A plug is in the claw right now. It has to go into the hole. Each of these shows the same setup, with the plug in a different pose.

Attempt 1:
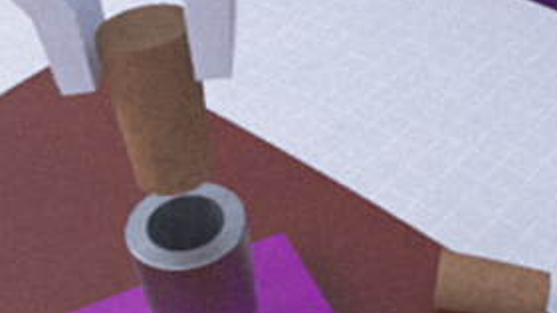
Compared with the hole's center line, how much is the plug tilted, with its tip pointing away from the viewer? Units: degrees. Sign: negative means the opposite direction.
-2
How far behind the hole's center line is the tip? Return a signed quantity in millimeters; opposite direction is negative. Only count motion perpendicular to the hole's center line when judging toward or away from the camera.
0.1
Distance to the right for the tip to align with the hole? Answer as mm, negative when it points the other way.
-0.3
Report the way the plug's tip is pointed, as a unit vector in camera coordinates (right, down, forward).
[0.08, 0.61, 0.79]

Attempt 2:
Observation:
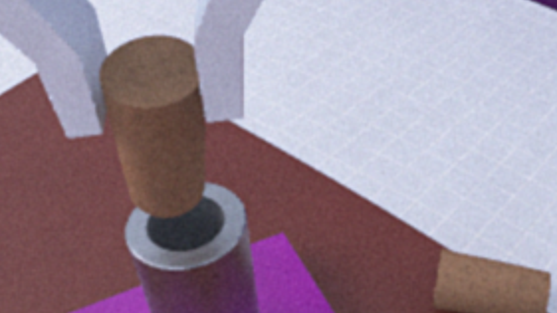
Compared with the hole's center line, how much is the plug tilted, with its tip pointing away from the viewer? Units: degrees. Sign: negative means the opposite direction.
12
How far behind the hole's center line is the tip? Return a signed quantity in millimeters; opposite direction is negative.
-0.2
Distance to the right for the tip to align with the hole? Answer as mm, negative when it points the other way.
2.6
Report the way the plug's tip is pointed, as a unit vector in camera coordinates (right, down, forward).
[-0.04, 0.41, 0.91]
